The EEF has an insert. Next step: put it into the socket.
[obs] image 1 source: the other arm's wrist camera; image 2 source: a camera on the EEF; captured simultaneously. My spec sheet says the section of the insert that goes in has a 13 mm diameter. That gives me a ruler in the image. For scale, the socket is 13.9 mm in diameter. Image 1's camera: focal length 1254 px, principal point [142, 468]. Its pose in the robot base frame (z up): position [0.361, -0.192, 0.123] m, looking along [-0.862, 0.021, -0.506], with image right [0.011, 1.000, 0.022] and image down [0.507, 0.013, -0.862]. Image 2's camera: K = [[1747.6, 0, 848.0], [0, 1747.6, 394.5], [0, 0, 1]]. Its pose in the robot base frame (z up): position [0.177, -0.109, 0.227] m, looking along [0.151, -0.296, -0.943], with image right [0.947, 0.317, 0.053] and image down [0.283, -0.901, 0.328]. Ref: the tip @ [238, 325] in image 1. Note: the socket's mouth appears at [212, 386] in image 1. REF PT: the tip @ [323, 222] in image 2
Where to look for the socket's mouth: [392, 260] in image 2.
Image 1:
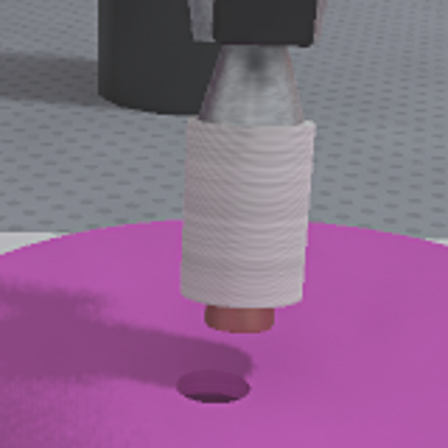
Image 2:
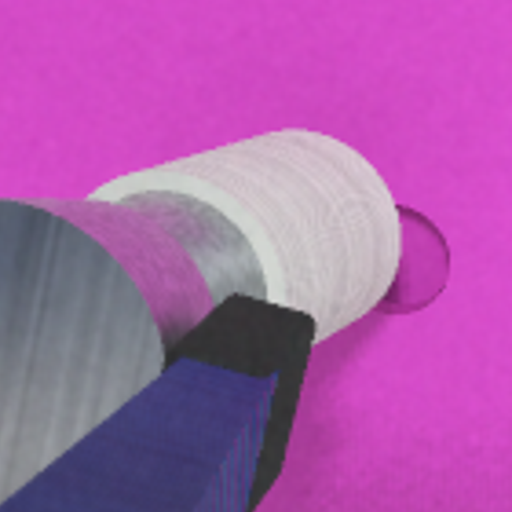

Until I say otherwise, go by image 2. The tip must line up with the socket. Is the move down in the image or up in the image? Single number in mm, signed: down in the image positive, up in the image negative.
7.0

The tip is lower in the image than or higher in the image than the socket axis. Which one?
higher

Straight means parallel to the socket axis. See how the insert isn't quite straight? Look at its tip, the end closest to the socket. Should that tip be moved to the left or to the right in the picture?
Left

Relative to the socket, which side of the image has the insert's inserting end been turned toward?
Right

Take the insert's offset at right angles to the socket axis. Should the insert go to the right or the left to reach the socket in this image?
The right

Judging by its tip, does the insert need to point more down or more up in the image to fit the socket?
up
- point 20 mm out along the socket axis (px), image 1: [218, 286]
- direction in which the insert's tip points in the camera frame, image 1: [-0.03, 0.93, 0.36]
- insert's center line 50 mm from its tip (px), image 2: [101, 320]
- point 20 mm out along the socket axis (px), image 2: [357, 306]
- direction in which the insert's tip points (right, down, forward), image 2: [0.10, -0.27, 0.96]
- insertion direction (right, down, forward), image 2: [-0.05, -0.33, 0.94]
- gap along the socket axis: 9.2 mm
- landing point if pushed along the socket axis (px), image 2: [341, 204]
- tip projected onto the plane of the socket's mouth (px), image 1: [236, 369]

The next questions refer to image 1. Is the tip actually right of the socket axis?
yes

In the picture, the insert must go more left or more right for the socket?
More left

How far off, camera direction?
7.9 mm too far from the camera.

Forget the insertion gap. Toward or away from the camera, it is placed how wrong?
Too far away from the camera
